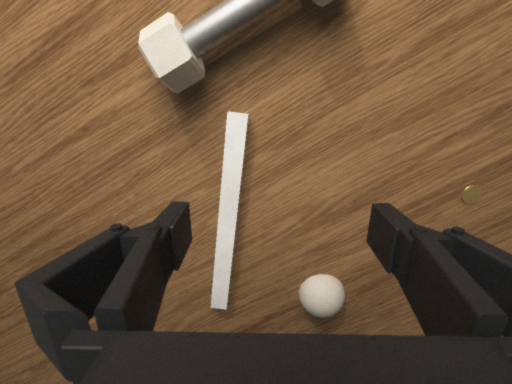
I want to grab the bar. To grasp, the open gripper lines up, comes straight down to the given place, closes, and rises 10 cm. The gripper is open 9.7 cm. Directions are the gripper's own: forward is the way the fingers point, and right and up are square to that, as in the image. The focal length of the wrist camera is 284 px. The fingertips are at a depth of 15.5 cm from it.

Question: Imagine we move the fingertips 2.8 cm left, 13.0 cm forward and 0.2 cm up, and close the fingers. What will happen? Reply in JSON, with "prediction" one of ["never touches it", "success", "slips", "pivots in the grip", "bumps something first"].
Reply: {"prediction": "success"}

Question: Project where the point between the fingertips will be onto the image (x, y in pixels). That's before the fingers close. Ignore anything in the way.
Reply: (243, 159)

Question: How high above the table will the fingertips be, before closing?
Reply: 0.6 cm

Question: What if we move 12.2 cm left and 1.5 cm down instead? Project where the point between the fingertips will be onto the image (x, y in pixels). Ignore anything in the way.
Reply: (64, 243)

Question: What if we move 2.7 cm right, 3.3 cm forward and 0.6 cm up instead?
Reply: (318, 190)

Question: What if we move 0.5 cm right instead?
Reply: (288, 222)

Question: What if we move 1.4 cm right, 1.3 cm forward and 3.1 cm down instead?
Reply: (299, 257)

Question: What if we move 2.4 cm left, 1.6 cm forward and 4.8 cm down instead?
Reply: (239, 275)

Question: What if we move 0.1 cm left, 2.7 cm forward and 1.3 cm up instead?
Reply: (276, 183)

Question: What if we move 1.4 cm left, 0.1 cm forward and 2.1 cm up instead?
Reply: (254, 184)

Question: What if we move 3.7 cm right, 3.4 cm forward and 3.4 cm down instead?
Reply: (328, 244)
